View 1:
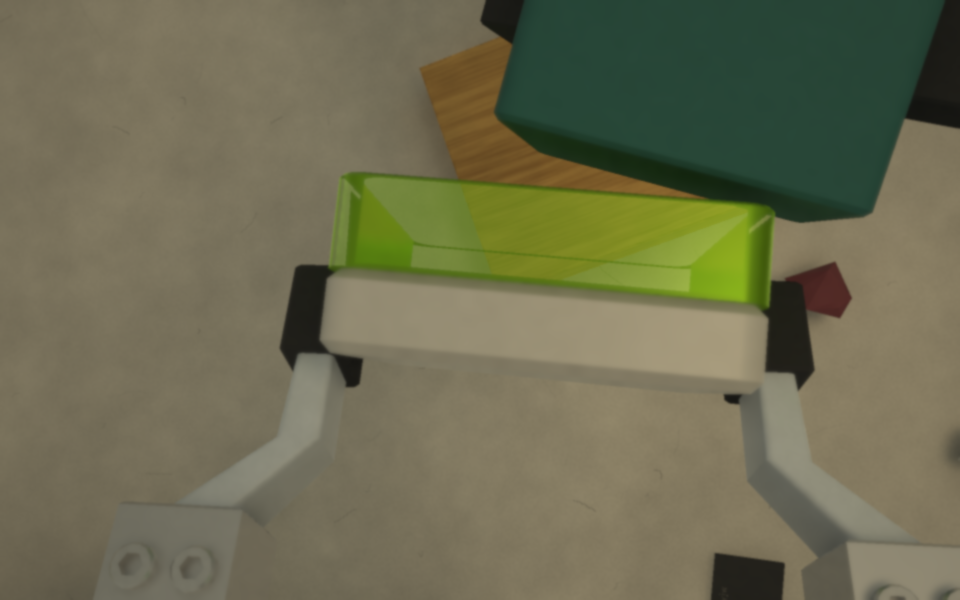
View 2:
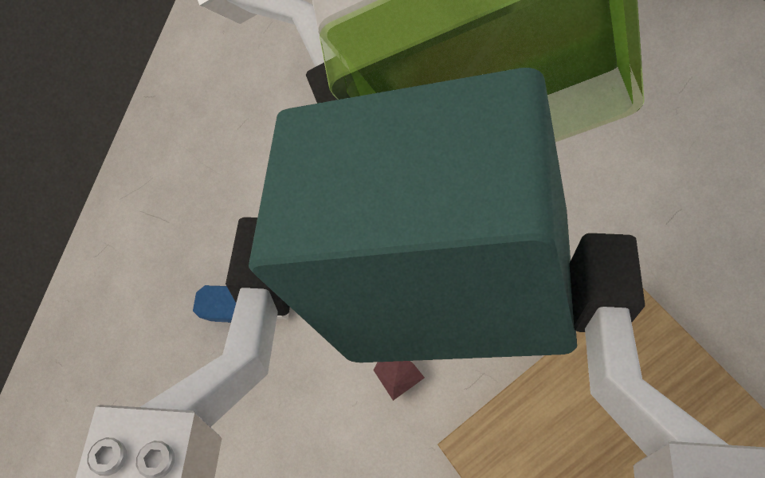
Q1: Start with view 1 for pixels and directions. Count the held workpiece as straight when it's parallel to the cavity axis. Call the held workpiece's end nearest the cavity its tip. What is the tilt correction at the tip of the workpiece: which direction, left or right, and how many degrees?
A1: Right, 12°

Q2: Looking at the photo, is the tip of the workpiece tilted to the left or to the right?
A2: To the left.

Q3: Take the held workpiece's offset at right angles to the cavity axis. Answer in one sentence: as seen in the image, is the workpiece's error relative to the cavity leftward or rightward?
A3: Its error is rightward.

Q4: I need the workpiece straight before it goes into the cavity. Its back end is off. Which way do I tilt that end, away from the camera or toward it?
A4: Away from the camera.

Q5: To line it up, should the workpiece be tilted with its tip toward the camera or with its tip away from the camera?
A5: Tilt it 12° with its tip toward the camera.

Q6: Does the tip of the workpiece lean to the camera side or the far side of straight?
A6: It leans to the far side, by 12°.
